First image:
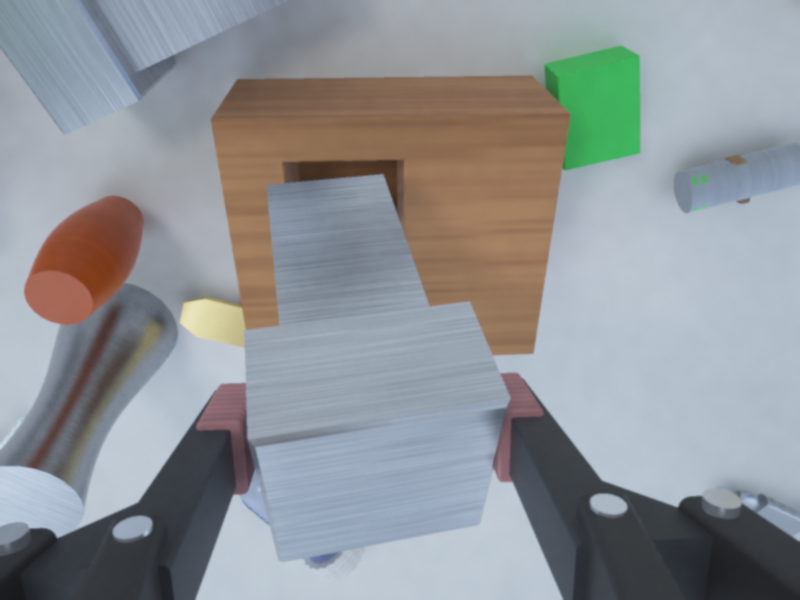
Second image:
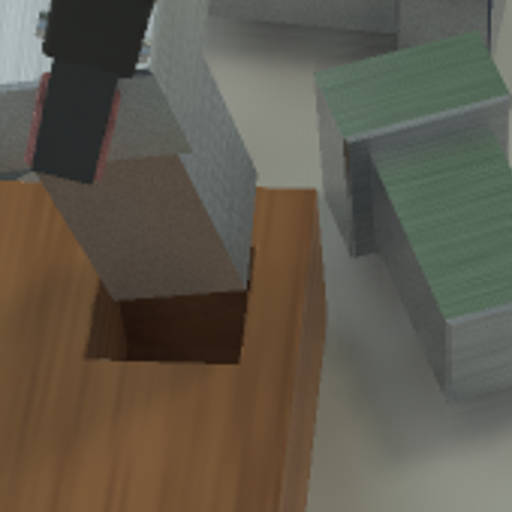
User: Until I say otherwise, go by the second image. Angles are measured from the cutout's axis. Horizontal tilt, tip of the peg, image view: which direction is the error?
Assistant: Right
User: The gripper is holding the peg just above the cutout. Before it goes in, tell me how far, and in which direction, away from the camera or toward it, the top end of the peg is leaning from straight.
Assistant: 6 degrees, toward the camera
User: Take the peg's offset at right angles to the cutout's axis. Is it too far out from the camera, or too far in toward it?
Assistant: Too far out from the camera, 3.5 mm.
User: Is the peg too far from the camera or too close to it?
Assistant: Too far from the camera, by 3.5 mm.
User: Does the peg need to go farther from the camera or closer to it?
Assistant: Closer to the camera, by 3.5 mm.
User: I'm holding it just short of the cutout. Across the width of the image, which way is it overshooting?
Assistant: To the right.
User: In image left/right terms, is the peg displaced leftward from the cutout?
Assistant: No
